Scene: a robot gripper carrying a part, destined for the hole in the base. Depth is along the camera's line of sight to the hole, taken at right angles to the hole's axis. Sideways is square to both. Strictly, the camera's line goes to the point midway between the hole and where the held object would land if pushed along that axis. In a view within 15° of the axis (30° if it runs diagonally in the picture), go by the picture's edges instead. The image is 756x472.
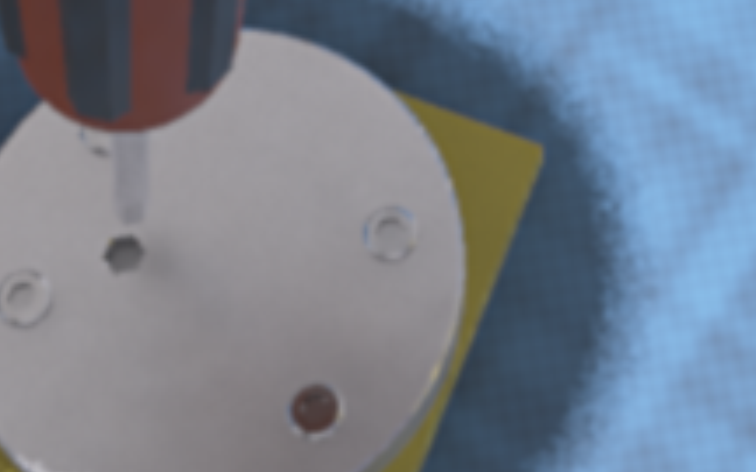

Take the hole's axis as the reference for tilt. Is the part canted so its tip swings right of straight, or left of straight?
Left

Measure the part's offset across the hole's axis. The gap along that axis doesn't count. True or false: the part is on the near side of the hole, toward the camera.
False

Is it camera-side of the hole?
No.

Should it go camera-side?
Yes.

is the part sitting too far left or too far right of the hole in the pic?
too far right

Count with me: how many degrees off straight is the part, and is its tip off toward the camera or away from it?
6 degrees, away from the camera.

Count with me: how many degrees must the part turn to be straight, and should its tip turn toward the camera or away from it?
6 degrees, toward the camera.

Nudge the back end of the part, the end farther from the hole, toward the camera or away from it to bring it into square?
Away from it
